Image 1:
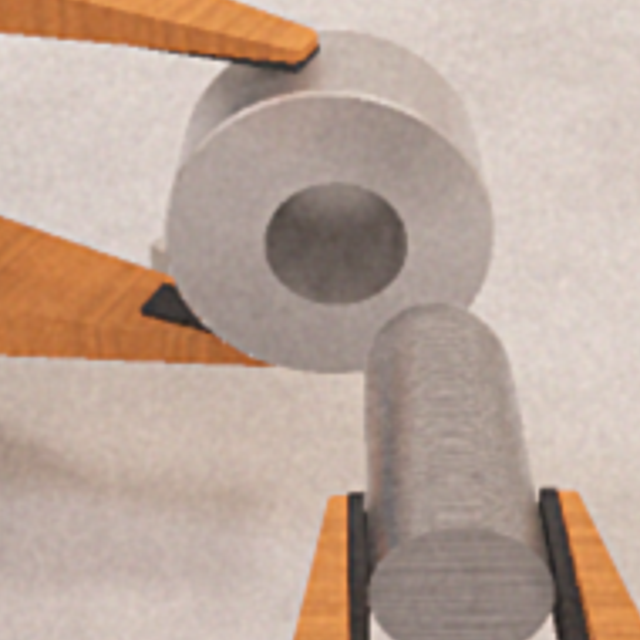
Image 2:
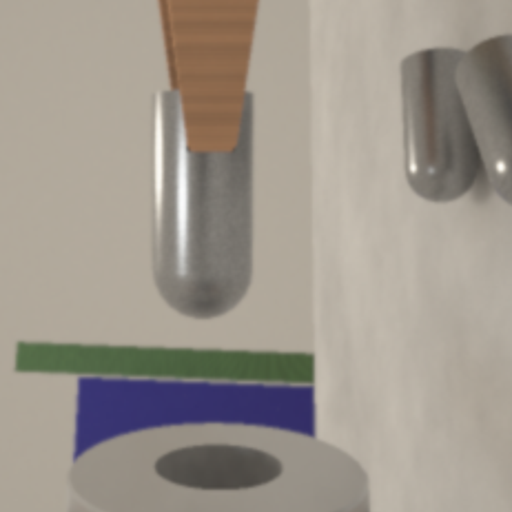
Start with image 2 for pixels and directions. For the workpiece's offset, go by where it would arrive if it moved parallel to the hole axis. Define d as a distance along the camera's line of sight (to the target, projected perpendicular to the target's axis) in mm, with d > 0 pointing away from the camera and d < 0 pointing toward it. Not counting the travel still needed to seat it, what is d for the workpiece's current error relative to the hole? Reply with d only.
14
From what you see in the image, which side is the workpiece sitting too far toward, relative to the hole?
The left
